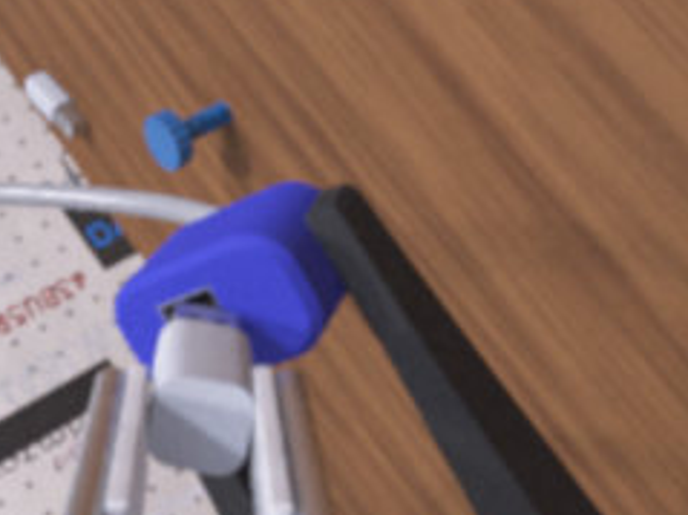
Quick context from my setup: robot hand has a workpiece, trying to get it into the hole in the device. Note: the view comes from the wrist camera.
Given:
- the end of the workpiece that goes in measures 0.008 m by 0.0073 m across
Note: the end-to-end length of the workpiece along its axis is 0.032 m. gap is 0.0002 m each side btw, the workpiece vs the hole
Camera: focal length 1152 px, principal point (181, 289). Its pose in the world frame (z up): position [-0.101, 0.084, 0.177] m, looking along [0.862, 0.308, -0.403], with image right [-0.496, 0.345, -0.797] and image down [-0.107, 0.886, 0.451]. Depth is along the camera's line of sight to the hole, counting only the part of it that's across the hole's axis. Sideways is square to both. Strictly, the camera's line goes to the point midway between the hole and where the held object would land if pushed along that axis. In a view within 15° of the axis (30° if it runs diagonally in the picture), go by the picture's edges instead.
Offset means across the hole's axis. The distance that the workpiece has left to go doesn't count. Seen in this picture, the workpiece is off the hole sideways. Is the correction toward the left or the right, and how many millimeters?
Toward the left, 1 mm
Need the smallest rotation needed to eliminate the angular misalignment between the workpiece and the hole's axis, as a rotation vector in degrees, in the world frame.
[-3, 24, -2]
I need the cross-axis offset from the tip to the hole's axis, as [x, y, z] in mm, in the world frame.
[1.6, -0.1, 1.1]
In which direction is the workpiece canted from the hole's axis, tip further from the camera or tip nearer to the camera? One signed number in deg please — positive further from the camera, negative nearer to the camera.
21
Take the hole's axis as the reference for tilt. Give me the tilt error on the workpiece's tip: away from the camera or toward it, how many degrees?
Away from the camera, 21°
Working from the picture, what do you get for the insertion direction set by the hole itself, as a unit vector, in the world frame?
[0.56, 0.00, -0.83]
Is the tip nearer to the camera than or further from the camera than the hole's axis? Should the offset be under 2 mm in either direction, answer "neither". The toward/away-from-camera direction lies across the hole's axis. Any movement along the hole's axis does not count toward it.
neither
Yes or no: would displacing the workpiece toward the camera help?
No
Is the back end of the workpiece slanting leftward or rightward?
It slants rightward.
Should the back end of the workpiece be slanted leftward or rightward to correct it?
It should be slanted leftward.
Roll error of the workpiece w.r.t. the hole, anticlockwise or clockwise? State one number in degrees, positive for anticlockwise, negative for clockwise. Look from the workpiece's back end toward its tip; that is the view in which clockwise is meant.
-40
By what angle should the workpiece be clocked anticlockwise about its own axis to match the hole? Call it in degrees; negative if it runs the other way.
40
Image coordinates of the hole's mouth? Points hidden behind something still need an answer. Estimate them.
(197, 322)
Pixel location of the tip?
(201, 332)
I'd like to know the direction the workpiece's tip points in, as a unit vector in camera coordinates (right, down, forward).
[0.02, -0.28, 0.96]
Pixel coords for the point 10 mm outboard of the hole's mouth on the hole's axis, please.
(169, 357)
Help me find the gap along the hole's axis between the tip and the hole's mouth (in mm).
3
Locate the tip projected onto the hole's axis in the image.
(188, 333)
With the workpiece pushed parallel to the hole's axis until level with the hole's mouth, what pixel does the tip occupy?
(210, 320)
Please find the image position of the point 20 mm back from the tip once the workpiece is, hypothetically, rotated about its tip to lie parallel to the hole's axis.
(140, 409)
